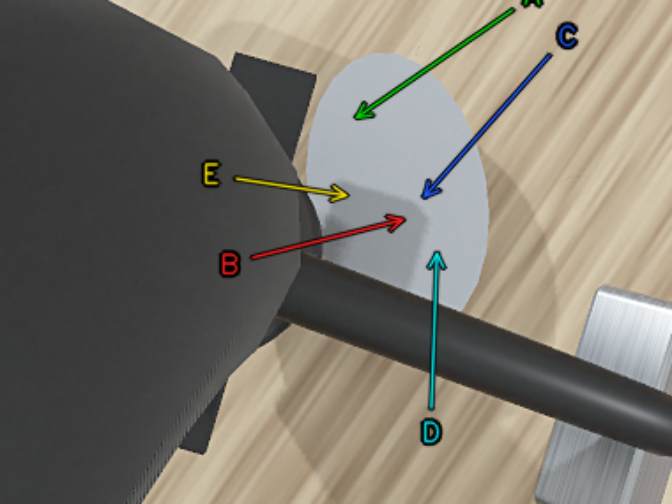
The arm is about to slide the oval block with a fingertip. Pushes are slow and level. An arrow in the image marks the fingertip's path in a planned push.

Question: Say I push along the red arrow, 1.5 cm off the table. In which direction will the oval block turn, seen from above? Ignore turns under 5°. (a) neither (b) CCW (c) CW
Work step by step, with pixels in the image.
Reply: The push goes from [252, 257] to [402, 219].
In the image, it goes mostly right.
The center of mass is at [395, 197].
The push's line passes below the center of mass.
Pushing right, below the center of mass, turns it counterclockwise.
Answer: b
